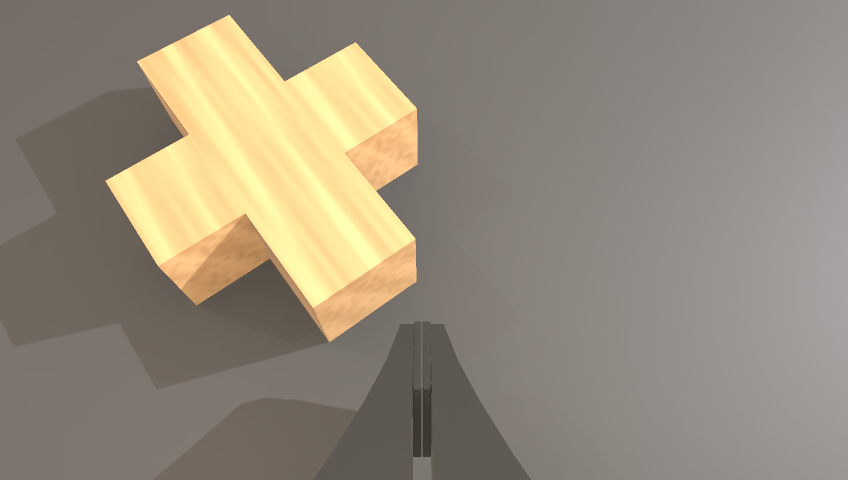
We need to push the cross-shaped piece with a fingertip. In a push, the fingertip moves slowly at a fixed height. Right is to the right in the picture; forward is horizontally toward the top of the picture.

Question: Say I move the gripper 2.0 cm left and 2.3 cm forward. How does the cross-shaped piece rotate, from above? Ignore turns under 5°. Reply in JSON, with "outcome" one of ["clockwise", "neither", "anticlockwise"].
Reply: {"outcome": "neither"}

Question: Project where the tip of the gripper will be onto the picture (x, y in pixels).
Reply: (329, 251)

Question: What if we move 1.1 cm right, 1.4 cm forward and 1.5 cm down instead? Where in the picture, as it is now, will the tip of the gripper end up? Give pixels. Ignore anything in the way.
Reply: (468, 311)
